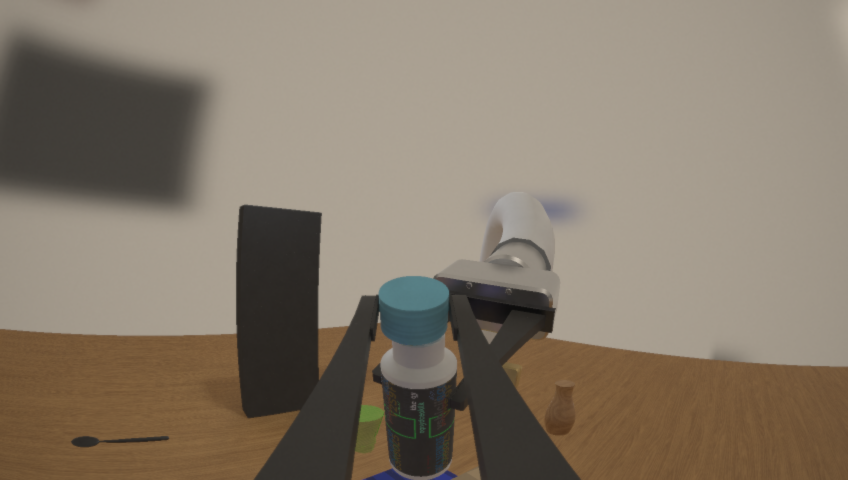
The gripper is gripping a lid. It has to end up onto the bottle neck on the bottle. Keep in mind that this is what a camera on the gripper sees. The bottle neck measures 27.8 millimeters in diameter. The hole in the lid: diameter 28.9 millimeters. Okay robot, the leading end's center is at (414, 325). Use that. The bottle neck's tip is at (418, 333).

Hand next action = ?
Swing the lid's back end 7.7 degrees away from the viewer, pivoting on its leading end. Move the lid 2.1 mm to the right and 2.3 mm away from the viewer. Then guide it straight on.
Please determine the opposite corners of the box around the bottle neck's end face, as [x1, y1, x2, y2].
[392, 321, 443, 346]
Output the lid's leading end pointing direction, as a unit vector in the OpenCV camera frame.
[-0.01, 0.93, 0.36]
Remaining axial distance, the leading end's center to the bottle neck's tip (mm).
5.9 mm
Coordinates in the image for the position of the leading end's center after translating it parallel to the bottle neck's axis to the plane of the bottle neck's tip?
(414, 335)
